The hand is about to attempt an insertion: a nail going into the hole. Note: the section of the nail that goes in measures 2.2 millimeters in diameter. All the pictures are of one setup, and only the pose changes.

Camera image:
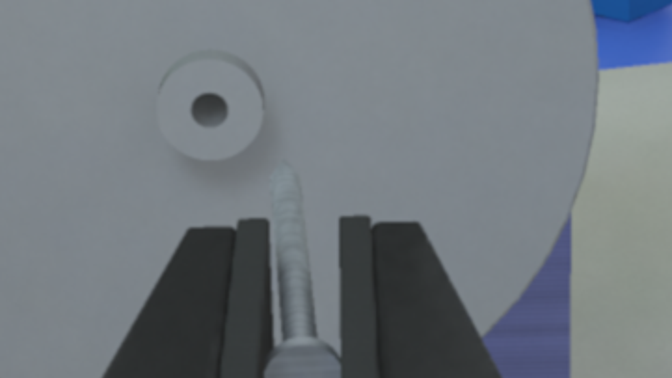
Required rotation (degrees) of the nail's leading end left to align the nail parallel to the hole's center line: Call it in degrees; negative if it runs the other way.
-4
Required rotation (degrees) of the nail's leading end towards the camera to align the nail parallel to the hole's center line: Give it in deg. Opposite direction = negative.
-3
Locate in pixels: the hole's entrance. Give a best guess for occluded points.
[209, 110]

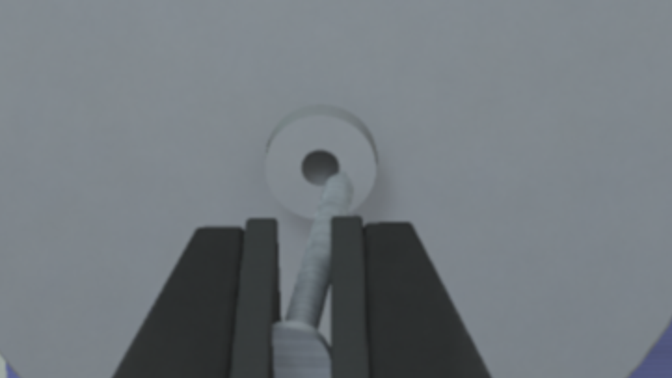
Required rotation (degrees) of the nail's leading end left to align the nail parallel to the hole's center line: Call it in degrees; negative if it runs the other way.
+4
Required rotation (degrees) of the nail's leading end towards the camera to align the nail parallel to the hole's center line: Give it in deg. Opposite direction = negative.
0
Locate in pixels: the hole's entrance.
[320, 167]

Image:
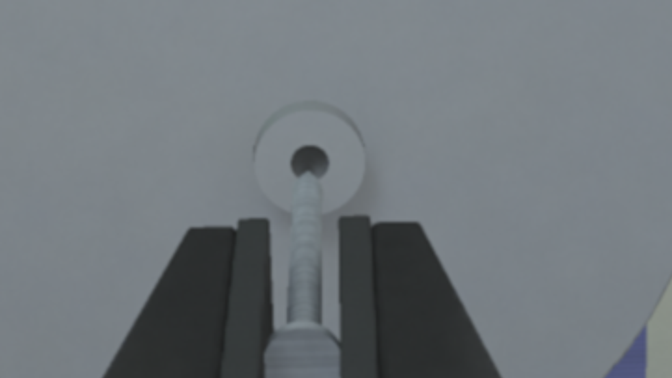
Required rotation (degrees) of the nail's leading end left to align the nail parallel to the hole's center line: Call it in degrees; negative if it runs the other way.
+2
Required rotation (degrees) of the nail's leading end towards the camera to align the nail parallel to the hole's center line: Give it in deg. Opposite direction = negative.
-2
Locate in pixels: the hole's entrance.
[309, 163]

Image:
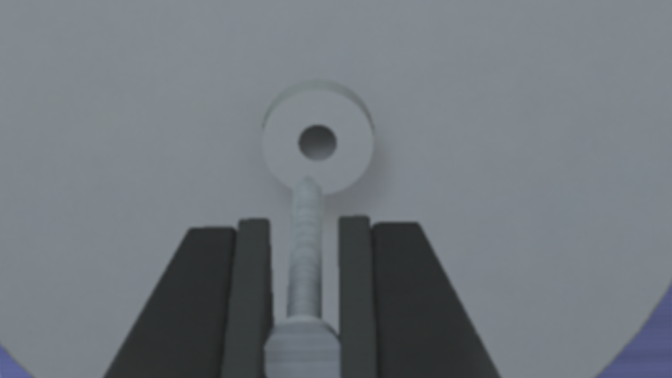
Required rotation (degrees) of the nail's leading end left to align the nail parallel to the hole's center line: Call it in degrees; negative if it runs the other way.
0
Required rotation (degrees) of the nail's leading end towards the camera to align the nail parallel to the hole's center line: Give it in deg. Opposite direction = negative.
+1
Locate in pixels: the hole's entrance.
[317, 142]

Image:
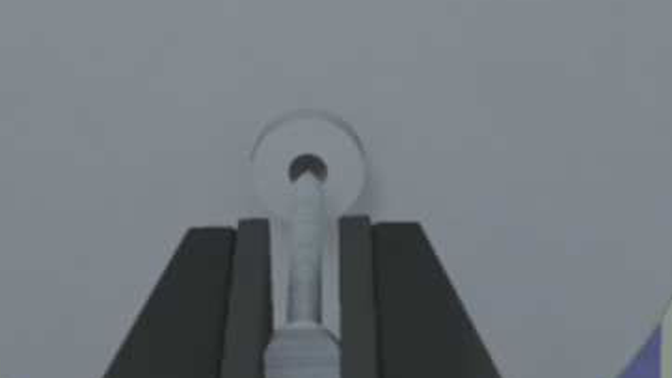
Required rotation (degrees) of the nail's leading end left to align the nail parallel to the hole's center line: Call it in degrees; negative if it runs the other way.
0
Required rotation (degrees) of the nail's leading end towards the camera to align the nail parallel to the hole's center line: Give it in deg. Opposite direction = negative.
0
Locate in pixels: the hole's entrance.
[308, 172]

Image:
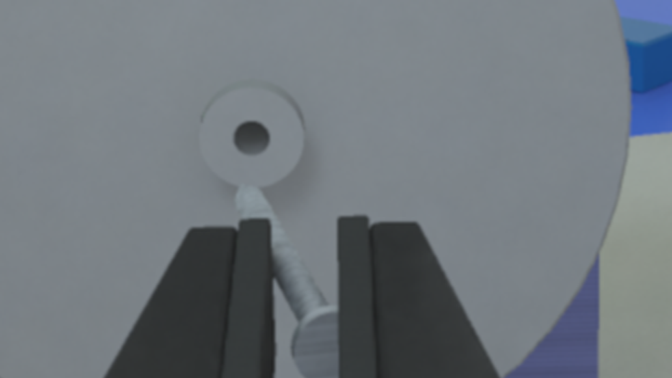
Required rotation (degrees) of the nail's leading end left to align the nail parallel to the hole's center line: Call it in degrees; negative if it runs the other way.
-13
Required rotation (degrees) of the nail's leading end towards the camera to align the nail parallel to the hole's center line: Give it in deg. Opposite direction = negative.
+2
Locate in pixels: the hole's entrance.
[251, 138]

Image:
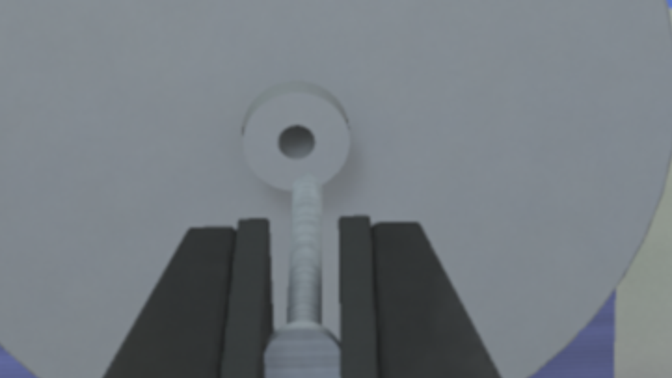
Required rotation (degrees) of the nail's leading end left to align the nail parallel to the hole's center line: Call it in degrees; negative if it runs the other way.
+3
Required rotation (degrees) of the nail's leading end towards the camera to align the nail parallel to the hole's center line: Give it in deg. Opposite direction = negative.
+3
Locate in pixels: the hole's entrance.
[296, 142]

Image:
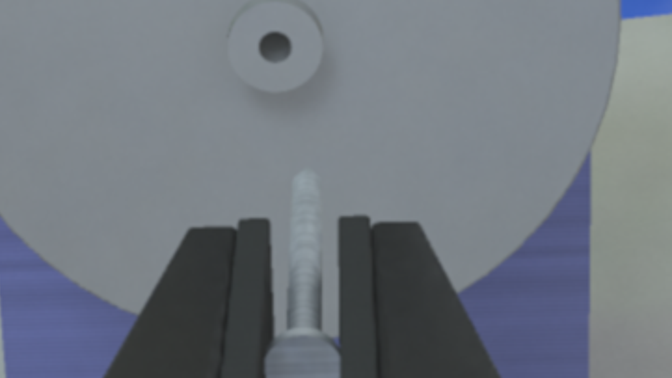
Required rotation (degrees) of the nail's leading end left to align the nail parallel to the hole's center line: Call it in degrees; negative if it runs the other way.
0
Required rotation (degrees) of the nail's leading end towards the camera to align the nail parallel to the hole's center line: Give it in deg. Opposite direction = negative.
0
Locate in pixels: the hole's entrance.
[275, 47]
